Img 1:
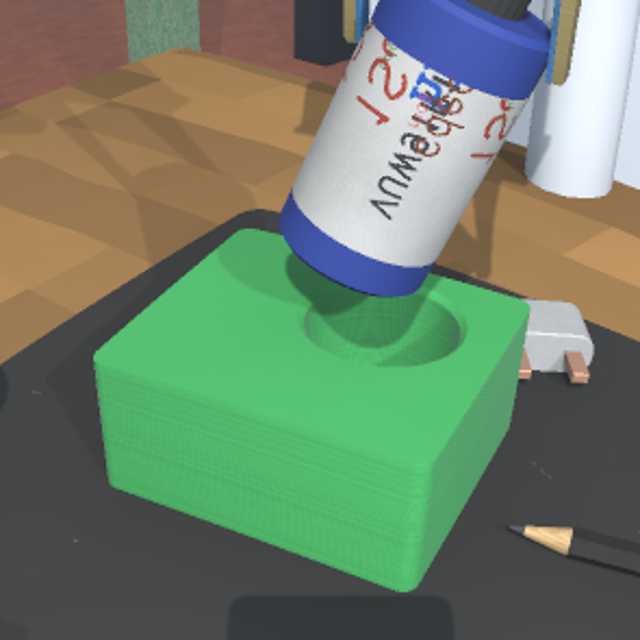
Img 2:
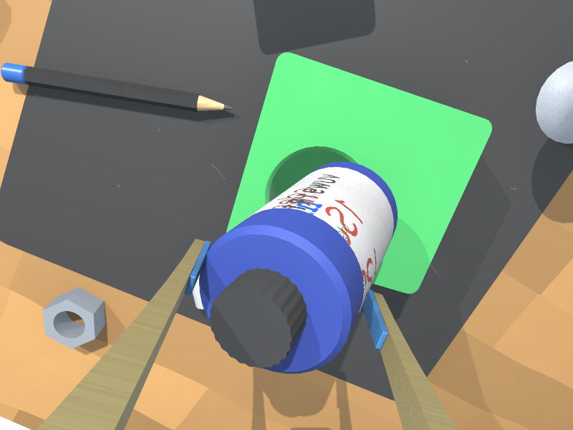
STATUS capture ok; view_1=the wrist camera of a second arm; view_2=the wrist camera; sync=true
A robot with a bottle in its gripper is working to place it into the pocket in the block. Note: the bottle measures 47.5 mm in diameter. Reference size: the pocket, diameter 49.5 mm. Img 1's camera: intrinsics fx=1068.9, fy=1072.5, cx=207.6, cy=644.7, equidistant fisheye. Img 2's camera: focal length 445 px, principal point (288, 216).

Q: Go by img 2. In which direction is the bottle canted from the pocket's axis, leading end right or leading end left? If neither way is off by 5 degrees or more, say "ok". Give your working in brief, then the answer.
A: Leading end at (345, 211)
50 mm back along its center line: (310, 254)
If it were straight, that would be at (362, 257)
The difference has a component of 48.9 px left
At about 2.82 px/mm, that's 48.9 / 2.82 = 17.3 mm
Its tail end leans asin(17.3 / 50) = 20° that way, so its leading end points right
Answer: Right
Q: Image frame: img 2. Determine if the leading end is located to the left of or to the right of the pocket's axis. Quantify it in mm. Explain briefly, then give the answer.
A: Leading end at (345, 211), pocket at (317, 198)
Gap along the axis ≈ 23.2 mm
Pushed straight in, it lands at (340, 197)
Its miss has a component of 22.1 px right
Scale that way ≈ 1.98 px/mm
Offset = 22.1 / 1.98 = 11.2 mm
Answer: 11.2 mm right
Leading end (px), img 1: (349, 251)
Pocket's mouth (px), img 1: (382, 319)
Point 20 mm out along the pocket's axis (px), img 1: (386, 263)
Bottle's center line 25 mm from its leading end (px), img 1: (383, 185)
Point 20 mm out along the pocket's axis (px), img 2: (320, 211)
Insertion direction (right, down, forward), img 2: [0.00, -0.33, 0.94]
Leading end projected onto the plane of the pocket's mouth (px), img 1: (346, 316)
